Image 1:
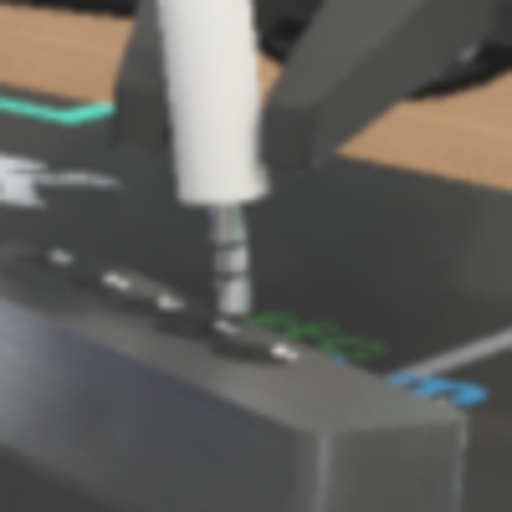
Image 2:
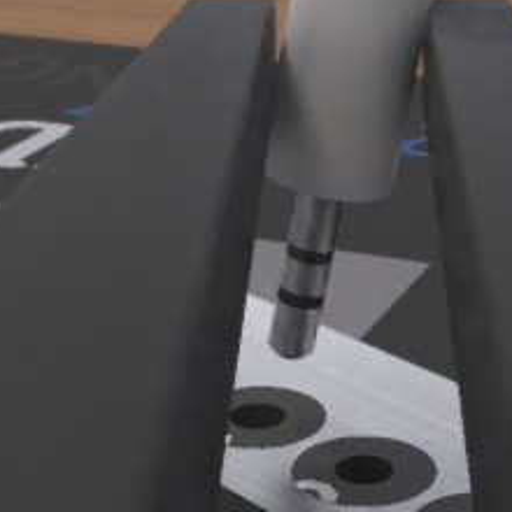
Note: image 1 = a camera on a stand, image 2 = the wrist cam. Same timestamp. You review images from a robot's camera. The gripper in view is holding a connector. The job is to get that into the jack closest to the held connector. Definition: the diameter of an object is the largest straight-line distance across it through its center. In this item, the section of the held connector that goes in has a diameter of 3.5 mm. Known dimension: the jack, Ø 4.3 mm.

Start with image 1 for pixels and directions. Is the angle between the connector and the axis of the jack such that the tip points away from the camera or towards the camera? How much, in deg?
2 deg towards
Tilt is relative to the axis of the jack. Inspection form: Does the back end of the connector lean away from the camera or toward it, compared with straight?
The back end leans 2° away from the camera.
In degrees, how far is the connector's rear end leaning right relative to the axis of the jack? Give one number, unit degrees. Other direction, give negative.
-11
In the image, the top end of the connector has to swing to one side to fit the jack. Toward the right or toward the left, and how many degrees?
Toward the right, 11°
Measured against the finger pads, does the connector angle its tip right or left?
right
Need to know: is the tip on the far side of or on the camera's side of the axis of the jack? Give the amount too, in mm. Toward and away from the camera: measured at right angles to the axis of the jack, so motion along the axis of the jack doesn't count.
0 mm
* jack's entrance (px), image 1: (253,354)
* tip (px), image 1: (236,313)
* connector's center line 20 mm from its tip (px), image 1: (219,142)
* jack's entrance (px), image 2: (258,416)
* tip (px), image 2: (289,352)
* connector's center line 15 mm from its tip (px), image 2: (328,161)
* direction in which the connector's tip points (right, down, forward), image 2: [-0.19, 0.97, 0.14]
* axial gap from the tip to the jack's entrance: 5 mm
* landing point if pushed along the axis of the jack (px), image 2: (289,412)
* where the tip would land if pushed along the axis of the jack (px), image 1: (232,353)
